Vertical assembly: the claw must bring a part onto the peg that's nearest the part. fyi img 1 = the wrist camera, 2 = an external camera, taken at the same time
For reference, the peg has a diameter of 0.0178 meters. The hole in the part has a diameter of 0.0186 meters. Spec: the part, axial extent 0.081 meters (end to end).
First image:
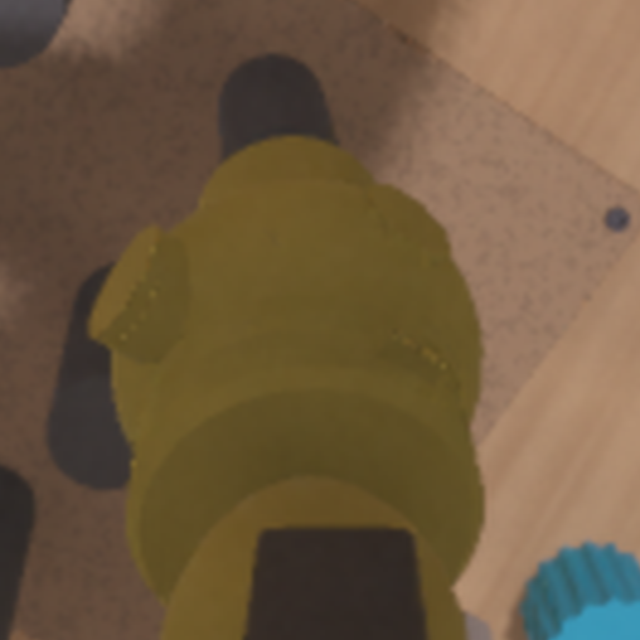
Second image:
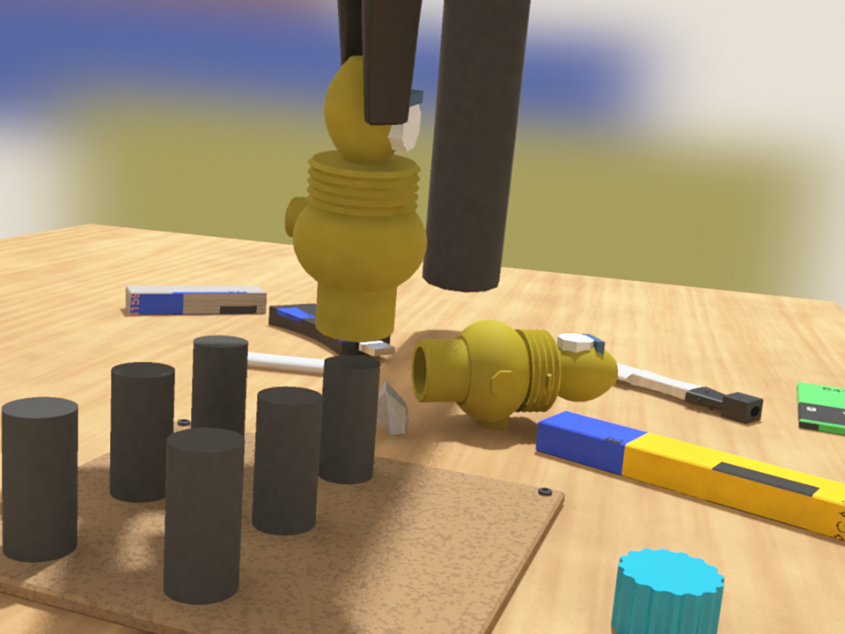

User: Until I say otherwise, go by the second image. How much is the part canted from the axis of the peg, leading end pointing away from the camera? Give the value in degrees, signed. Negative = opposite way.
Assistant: 9
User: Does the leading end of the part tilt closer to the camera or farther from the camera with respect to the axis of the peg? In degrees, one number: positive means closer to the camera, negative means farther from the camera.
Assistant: -9
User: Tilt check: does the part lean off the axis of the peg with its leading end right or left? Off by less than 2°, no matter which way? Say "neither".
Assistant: neither
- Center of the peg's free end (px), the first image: (285, 187)
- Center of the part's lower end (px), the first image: (291, 219)
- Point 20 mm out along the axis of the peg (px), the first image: (295, 248)
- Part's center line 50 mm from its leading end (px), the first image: (306, 508)
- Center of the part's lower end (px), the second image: (354, 327)
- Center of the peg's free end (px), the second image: (352, 362)
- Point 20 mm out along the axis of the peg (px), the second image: (356, 299)
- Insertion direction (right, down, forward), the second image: [-0.07, 0.98, 0.20]
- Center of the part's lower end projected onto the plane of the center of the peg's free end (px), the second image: (352, 362)
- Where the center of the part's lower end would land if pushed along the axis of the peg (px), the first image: (286, 187)
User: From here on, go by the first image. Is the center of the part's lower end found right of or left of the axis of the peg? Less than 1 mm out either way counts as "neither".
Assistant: neither
